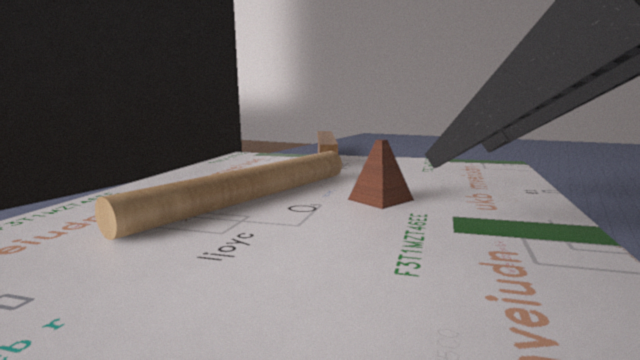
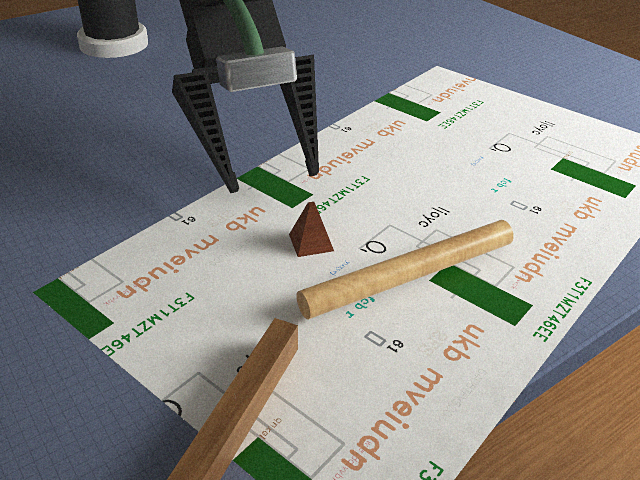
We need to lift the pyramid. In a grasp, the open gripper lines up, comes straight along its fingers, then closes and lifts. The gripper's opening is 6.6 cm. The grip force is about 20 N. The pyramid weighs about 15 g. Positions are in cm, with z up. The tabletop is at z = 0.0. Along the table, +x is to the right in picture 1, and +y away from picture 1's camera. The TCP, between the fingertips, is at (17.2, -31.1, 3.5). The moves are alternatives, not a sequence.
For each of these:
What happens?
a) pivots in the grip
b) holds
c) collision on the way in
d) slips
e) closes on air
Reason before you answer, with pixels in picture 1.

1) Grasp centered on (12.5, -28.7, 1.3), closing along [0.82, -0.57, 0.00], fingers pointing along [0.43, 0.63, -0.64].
Open fingertips: (336, 175) and (425, 186)
Their height above the table: 1.3 cm
Way in: clear.
The fingers overlap it by 1.5 cm from their tips.
Width at the pads: 2.5 cm
Once gripped, the pads press on it about 25° from head-on.
Weight: about 15 g
Center of mass: (381, 182)
The pads can hold that.
Answer: b

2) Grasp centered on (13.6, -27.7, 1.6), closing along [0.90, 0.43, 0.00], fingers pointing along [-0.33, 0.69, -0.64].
Open fingertips: (350, 178) and (428, 169)
Their height above the table: 1.6 cm
Way in: clear.
The fingers overlap it by 2.0 cm from their tips.
Width at the pads: 2.3 cm
Once gripped, the pads press on it about 20° from head-on.
Weight: about 15 g
Center of mass: (381, 182)
The pads can hold that.
Answer: b

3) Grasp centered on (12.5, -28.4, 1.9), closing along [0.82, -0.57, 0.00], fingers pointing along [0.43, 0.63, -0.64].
Open fingertips: (336, 166) and (424, 176)
Their height above the table: 1.9 cm
Way in: clear.
The fingers overlap it by 1.5 cm from their tips.
Width at the pads: 2.2 cm
Once gripped, the pads press on it about 25° from head-on.
Weight: about 15 g
Center of mass: (381, 182)
The pads can hold that.
Answer: b

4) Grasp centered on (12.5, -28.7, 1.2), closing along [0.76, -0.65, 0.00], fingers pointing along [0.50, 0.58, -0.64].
Open fingertips: (339, 176) and (423, 189)
Their height above the table: 1.2 cm
Way in: clear.
The fingers overlap it by 1.4 cm from their tips.
Width at the pads: 2.5 cm
Once gripped, the pads press on it about 20° from head-on.
Weight: about 15 g
Center of mass: (381, 182)
The pads can hold that.
Answer: b

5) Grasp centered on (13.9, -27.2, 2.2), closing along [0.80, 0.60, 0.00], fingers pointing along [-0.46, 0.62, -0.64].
Open fingertips: (359, 168) and (425, 158)
Their height above the table: 2.2 cm
Way in: clear.
The fingers overlap it by 1.7 cm from their tips.
Width at the pads: 1.9 cm
Once gripped, the pads press on it about 20° from head-on.
Weight: about 15 g
Center of mass: (381, 182)
The pads can hold that.
Answer: b

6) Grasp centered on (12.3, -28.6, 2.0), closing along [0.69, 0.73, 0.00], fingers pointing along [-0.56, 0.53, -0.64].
Open fingertips: (342, 179) and (401, 164)
Their height above the table: 2.0 cm
Way in: clear.
The fingers overlap it by 1.7 cm from their tips.
Width at the pads: 2.0 cm
Once gripped, the pads press on it about 20° from head-on.
Weight: about 15 g
Center of mass: (381, 182)
The pads can hold that.
Answer: b
